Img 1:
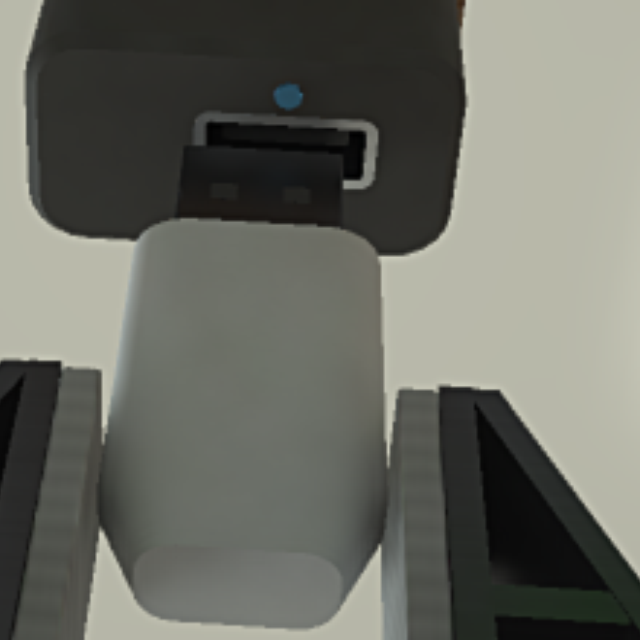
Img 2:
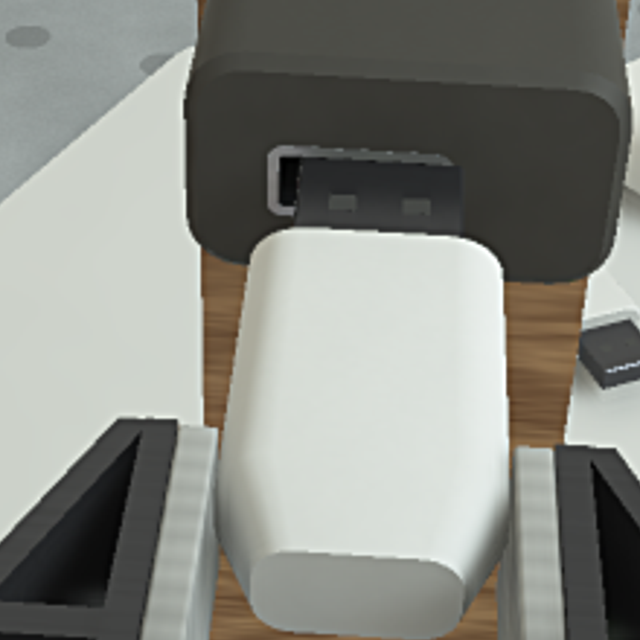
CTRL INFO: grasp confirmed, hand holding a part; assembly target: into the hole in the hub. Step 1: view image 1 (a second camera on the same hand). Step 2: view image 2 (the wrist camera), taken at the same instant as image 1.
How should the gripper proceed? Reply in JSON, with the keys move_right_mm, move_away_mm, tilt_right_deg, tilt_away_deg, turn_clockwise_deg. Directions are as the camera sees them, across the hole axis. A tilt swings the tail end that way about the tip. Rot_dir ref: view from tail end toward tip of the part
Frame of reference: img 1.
{"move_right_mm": 1.7, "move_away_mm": -1.1, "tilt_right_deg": 0, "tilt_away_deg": 0, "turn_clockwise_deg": 0}
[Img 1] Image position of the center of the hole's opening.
(284, 150)
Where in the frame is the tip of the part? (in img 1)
(261, 171)
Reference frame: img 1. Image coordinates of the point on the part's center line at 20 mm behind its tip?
(251, 349)
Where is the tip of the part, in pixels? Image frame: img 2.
(380, 184)
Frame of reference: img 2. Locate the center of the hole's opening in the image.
(359, 185)
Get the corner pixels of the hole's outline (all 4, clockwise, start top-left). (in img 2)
(278, 154), (442, 164), (438, 215), (277, 205)
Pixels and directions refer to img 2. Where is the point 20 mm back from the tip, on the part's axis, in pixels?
(370, 360)
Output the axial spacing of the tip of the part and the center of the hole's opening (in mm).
1.3
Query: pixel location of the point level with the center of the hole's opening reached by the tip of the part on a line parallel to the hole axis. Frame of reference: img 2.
(381, 174)
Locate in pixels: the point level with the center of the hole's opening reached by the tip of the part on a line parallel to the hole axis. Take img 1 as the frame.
(262, 161)
